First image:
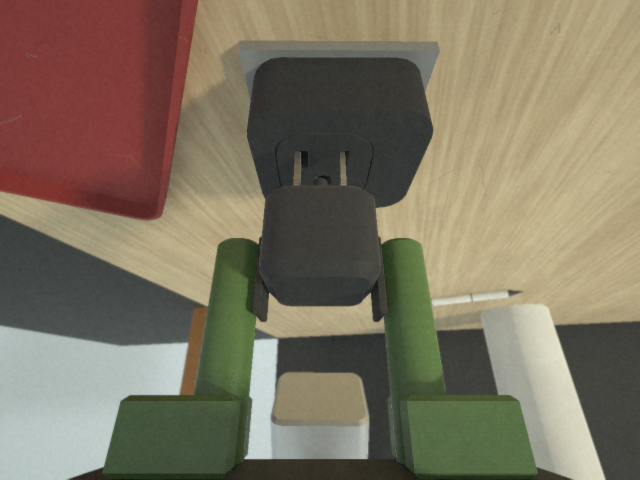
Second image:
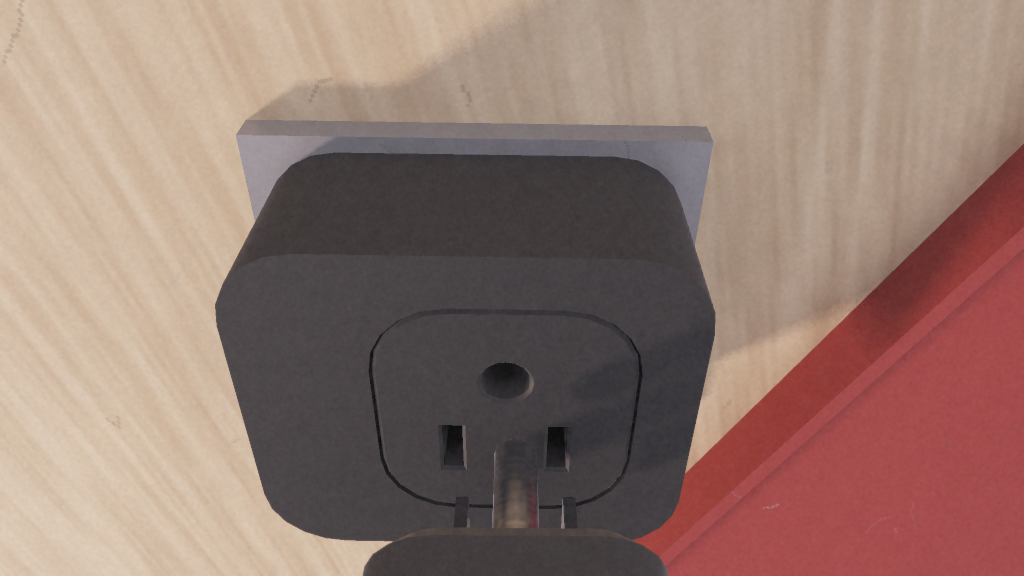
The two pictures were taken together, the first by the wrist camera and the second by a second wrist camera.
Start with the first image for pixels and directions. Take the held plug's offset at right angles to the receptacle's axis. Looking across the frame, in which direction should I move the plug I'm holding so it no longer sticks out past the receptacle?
To the right.

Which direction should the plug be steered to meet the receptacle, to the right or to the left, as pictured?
It should be steered to the right.

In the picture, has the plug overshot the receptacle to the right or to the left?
It has overshot to the left.

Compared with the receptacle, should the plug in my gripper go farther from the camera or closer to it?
It should go farther from the camera.

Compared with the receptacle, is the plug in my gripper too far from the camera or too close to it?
It's too close to the camera.
